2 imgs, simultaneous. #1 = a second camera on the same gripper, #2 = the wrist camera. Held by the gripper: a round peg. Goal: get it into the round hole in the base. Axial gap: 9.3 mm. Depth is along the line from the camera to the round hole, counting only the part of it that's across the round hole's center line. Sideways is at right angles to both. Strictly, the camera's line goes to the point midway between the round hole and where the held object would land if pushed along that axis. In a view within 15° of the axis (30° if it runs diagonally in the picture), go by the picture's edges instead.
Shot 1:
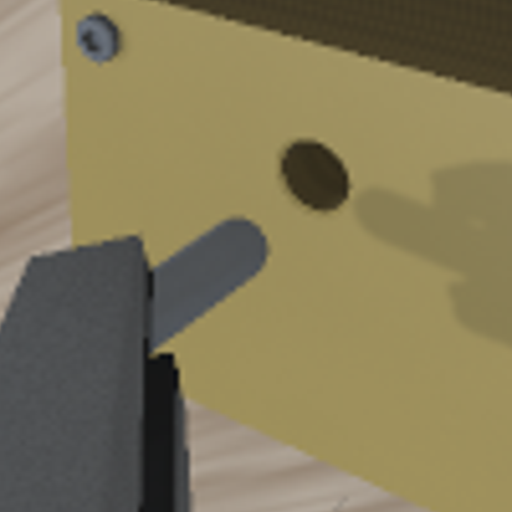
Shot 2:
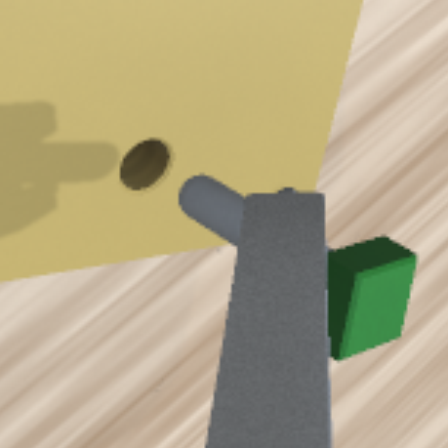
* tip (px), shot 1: (256, 235)
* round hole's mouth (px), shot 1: (312, 178)
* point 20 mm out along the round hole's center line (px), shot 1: (191, 280)
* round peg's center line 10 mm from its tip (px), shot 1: (180, 289)
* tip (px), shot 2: (187, 188)
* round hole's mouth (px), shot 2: (146, 166)
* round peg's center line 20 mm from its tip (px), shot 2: (294, 254)
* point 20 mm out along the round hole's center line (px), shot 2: (227, 240)
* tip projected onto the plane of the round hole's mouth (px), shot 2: (150, 156)
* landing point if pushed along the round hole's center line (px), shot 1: (309, 190)
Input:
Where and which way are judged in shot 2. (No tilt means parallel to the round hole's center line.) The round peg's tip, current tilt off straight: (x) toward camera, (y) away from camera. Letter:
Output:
x
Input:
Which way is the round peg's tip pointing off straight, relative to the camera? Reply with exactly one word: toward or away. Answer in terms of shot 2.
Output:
toward
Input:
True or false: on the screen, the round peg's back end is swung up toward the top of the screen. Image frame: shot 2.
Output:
True
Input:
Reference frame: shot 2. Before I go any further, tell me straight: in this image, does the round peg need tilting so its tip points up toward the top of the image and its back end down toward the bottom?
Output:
Yes
